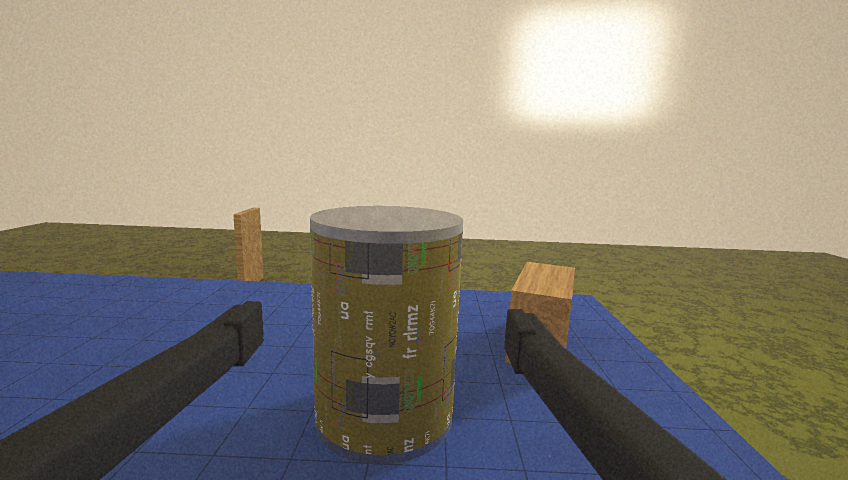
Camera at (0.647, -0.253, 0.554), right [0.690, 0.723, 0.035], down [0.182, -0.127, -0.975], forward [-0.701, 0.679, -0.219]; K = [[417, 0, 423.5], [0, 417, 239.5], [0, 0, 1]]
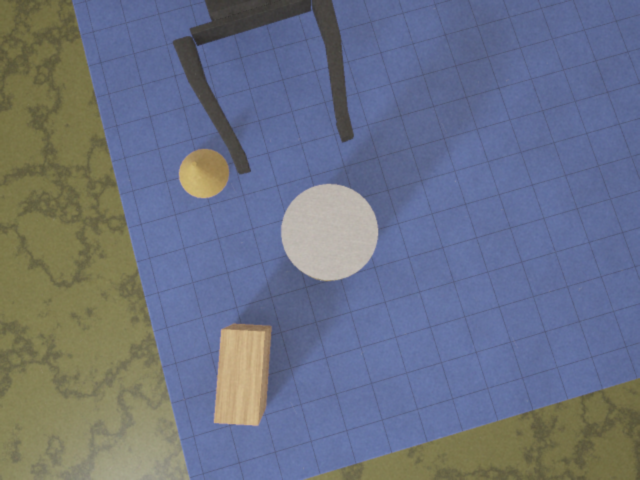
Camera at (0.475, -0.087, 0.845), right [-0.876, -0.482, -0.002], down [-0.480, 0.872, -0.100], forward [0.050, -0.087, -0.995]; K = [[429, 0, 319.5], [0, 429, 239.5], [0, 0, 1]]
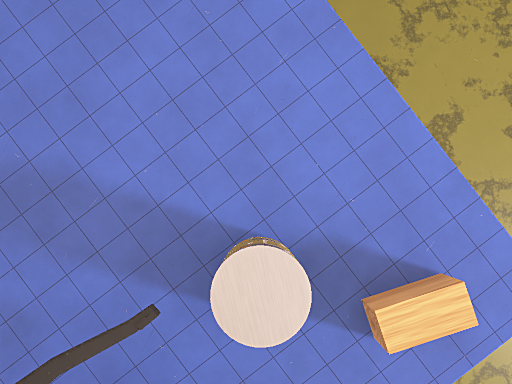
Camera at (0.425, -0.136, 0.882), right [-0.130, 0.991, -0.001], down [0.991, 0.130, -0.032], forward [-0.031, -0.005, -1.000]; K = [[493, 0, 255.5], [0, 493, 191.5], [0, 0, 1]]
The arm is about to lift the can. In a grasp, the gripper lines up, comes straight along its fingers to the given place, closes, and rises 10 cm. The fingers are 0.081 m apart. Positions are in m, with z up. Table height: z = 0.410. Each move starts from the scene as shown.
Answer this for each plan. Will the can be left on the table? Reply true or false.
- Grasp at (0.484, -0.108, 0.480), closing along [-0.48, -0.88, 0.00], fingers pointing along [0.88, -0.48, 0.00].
true
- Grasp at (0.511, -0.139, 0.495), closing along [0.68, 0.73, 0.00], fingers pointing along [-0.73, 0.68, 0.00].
true
